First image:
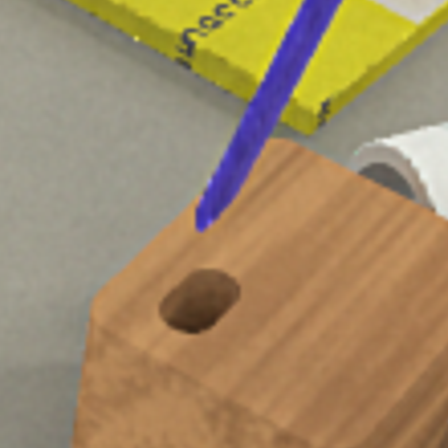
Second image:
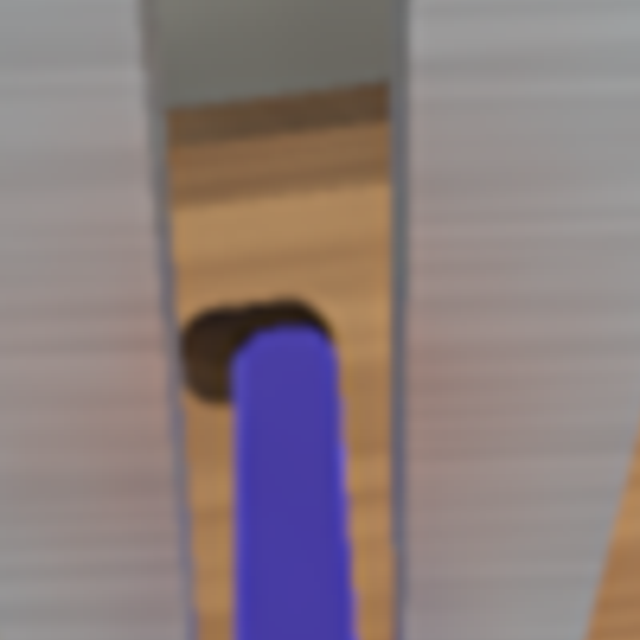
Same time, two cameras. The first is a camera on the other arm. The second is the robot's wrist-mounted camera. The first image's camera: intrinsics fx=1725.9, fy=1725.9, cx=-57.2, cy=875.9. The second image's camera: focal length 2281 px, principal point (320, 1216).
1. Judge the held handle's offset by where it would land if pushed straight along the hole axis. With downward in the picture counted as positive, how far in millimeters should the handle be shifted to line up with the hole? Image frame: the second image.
+3.5 mm
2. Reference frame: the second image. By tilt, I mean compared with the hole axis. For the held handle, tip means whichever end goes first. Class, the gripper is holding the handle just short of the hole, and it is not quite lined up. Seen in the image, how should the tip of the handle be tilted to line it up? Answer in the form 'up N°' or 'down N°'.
down 14°
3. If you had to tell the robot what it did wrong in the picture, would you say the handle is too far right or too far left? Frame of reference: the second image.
I'd say it's too far right.
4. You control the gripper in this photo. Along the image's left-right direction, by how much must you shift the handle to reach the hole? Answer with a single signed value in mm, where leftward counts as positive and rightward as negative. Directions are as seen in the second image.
+3.1 mm
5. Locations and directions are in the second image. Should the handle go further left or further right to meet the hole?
left
